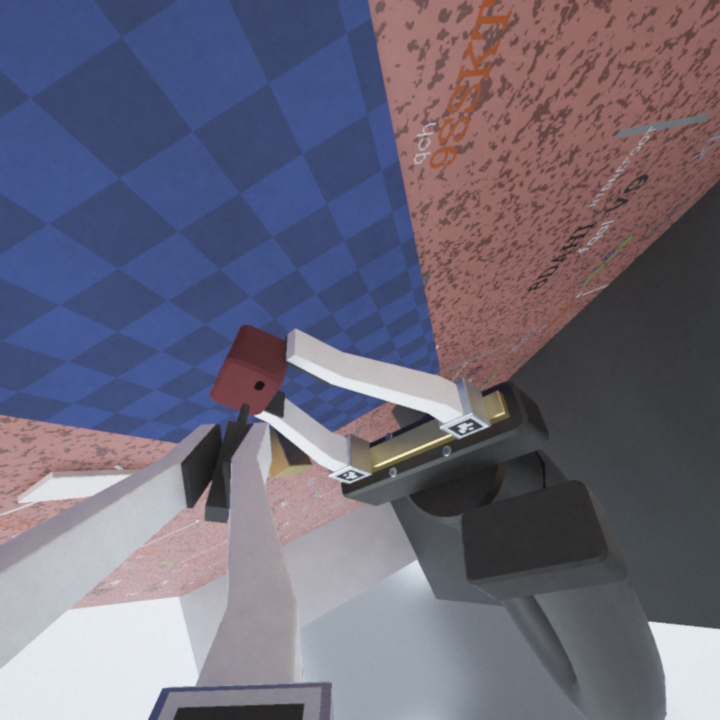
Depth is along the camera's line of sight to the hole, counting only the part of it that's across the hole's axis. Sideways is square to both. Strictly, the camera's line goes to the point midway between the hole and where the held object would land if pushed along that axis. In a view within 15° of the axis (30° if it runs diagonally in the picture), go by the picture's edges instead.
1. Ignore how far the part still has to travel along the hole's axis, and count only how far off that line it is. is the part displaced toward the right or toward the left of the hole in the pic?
toward the left

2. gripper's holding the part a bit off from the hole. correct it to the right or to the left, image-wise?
to the right

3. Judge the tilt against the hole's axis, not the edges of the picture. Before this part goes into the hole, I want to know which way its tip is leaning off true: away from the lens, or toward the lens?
Away from the lens

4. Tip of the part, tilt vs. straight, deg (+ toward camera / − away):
-9°

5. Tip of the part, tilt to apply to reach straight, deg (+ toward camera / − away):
9°

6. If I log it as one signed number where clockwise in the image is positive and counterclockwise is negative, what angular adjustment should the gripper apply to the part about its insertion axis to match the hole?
15°

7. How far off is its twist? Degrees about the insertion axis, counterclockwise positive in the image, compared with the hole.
+15

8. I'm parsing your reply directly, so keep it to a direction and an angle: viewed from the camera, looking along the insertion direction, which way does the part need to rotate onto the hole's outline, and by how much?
clockwise 15°

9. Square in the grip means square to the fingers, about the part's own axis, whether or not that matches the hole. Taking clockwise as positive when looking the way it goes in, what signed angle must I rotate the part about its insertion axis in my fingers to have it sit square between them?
-17°

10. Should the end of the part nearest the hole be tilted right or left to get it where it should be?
right
